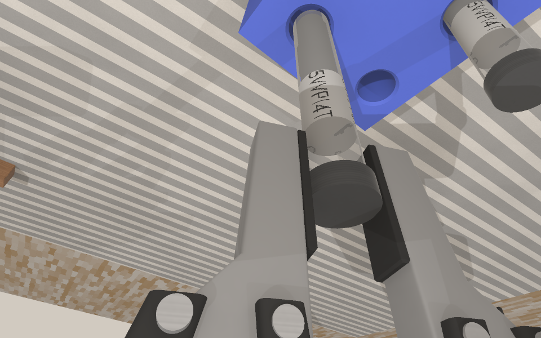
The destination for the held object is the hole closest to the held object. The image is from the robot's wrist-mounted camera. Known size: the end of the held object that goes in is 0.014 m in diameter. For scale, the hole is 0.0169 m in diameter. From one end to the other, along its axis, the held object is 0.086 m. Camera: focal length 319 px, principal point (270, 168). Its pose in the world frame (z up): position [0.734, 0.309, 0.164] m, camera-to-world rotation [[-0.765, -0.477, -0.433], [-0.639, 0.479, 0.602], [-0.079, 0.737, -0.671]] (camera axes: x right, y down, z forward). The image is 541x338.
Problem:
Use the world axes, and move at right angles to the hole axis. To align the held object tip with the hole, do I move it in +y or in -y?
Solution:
+y
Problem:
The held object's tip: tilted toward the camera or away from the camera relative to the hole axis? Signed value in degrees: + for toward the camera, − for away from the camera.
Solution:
+1
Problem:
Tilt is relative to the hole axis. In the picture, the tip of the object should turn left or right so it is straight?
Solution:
right
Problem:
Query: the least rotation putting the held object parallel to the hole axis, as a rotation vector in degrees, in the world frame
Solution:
[-2, 4, 0]
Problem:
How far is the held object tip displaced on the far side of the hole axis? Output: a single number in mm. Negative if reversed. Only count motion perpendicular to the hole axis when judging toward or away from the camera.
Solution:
-1.9
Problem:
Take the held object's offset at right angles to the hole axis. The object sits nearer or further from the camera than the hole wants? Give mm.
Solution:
Nearer, 1.9 mm.
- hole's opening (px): (309, 29)
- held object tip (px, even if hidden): (310, 27)
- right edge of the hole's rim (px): (330, 27)
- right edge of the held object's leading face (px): (326, 25)
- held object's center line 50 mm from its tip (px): (324, 105)
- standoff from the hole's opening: 2.3 mm
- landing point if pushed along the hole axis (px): (310, 24)
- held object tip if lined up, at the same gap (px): (309, 31)
